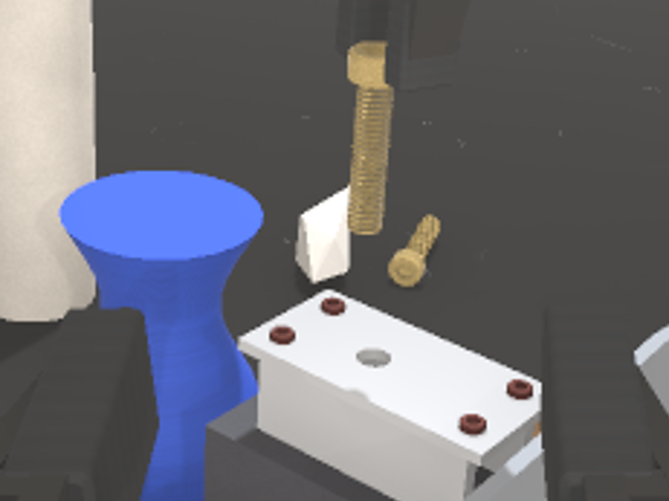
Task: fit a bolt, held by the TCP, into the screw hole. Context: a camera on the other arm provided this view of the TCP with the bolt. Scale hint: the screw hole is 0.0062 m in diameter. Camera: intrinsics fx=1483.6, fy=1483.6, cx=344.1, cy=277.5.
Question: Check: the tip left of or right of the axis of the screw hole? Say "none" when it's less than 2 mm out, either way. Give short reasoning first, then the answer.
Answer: Tip at x=364, y=227, screw hole at x=373, y=357
Gap along the axis ≈ 26.6 mm
Pushed straight in, it lands at x=353, y=364
Its miss has a component of 20.0 px left
Scale that way ≈ 5.74 px/mm
Offset = 20.0 / 5.74 = 3.5 mm
Answer: left

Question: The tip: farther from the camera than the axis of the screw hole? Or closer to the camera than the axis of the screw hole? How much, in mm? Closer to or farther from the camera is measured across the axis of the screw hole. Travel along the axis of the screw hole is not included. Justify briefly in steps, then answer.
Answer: Tip at x=364, y=227, screw hole at x=373, y=357
Gap along the axis ≈ 26.6 mm
Pushed straight in, it lands at x=353, y=364
Its miss has a component of 8.3 px closer to the camera
Scale that way ≈ 3.0 px/mm
Offset = 8.3 / 3.0 = 2.8 mm
Answer: 2.8 mm closer

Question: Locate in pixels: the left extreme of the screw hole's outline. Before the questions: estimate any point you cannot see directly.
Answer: x=356, y=356

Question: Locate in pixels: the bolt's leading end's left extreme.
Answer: x=346, y=225

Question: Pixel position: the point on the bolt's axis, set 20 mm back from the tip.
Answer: x=373, y=114

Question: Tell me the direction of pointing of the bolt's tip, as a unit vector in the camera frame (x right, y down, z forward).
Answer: [-0.07, 0.88, 0.47]

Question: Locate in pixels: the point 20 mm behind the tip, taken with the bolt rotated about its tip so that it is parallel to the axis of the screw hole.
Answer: x=373, y=114
